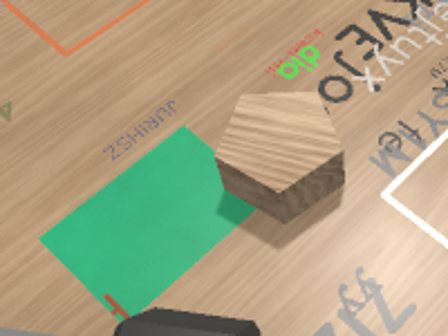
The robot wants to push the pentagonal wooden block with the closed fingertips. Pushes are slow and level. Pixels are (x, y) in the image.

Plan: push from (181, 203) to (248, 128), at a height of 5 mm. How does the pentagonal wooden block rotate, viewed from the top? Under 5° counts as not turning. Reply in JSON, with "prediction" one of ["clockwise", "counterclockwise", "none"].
{"prediction": "clockwise"}
